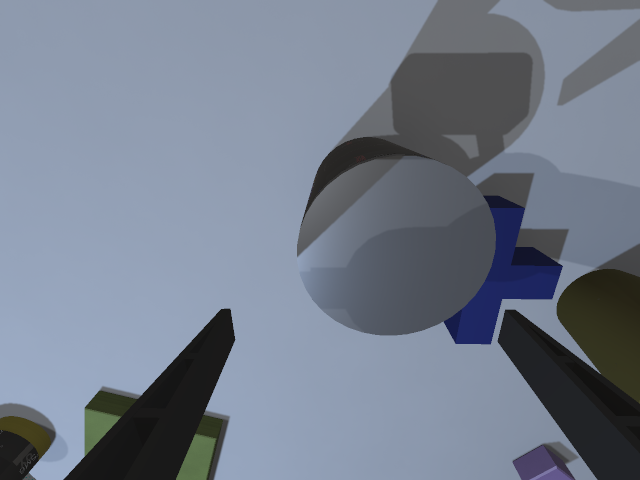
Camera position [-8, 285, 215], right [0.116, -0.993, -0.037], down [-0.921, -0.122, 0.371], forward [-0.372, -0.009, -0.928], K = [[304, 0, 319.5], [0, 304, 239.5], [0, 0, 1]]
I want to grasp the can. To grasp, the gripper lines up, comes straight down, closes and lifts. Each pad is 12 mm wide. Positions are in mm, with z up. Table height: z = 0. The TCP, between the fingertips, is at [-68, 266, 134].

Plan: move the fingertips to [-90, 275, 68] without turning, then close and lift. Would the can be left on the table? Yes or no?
Yes
